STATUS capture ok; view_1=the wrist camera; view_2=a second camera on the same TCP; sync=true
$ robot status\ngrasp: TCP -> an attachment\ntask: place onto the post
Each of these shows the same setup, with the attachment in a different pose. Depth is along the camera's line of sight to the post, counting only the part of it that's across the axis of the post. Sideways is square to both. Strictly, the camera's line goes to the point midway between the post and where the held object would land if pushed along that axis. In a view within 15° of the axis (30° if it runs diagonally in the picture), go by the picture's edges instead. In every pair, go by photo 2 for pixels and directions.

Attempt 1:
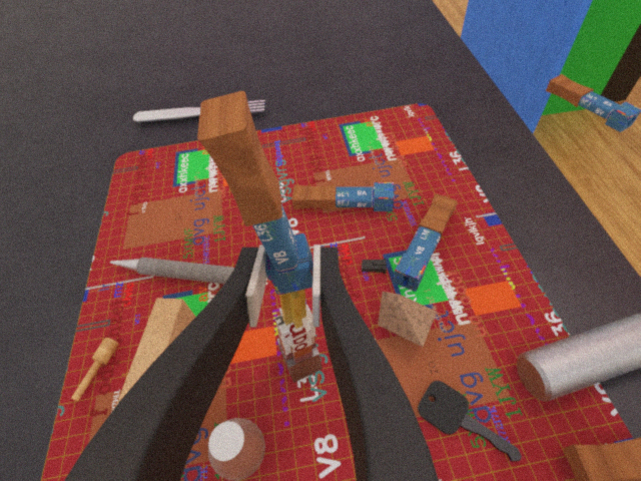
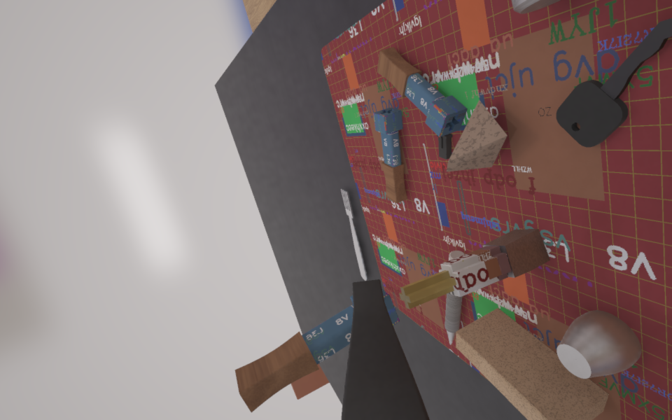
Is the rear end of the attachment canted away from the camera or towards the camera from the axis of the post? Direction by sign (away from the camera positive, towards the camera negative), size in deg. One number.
6
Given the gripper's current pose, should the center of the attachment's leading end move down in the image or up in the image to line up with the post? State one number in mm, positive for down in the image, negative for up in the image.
2
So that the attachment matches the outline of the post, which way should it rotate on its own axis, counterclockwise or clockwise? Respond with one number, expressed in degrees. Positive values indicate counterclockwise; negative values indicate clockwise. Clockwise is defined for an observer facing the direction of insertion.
17
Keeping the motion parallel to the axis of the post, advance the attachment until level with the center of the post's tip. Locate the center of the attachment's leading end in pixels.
(403, 294)
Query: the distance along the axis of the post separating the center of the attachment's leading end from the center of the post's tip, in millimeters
10

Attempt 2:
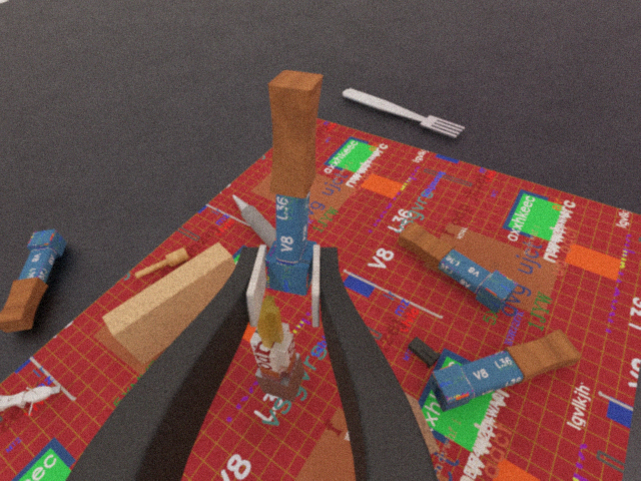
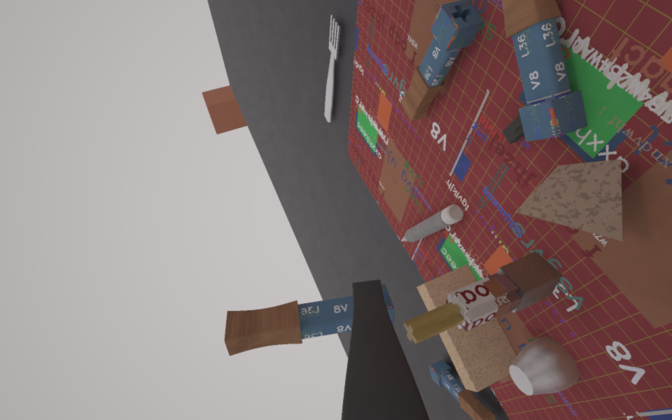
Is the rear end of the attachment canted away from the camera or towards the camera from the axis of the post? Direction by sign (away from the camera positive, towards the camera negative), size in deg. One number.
7
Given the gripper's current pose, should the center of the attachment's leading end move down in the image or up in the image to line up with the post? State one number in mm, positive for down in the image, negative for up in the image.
15
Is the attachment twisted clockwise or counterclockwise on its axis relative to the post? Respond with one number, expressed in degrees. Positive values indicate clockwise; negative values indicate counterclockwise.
-6
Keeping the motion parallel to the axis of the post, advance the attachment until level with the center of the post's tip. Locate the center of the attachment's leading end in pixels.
(396, 303)
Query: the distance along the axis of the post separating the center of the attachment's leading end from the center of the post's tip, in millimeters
5

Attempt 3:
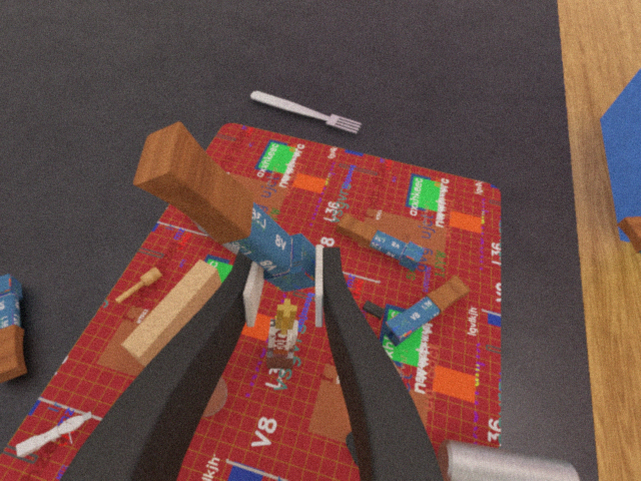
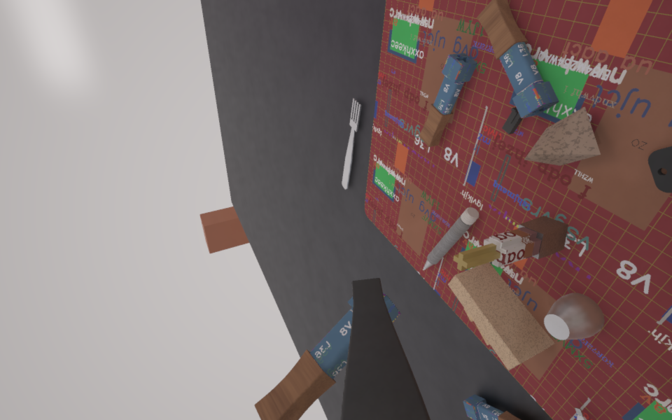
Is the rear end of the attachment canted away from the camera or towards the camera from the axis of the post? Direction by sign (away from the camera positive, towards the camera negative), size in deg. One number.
19
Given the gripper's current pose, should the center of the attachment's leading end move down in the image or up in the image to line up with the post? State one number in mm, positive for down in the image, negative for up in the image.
-6
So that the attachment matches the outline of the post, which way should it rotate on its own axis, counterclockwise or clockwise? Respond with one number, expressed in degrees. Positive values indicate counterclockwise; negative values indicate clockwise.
0
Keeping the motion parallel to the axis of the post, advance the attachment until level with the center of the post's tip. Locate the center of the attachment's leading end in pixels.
(475, 268)
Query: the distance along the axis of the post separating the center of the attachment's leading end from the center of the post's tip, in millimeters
63

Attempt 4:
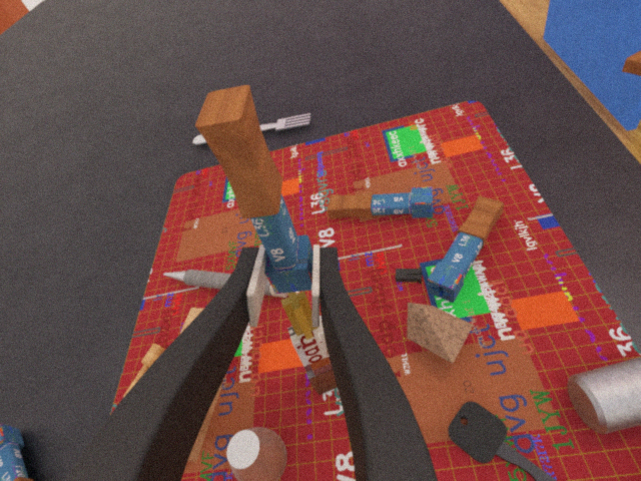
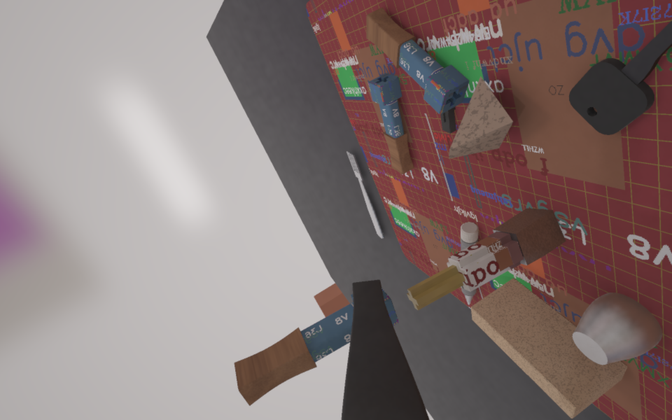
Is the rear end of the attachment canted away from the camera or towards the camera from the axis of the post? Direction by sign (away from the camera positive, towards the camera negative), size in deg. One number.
1
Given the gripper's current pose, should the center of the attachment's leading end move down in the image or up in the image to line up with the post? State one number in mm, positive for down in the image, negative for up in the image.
5
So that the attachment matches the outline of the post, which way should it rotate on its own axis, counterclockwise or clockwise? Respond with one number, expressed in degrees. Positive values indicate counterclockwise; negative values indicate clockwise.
19
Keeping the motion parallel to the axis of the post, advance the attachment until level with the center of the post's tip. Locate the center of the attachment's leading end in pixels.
(407, 290)
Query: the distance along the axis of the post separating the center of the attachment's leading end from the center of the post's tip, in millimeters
12
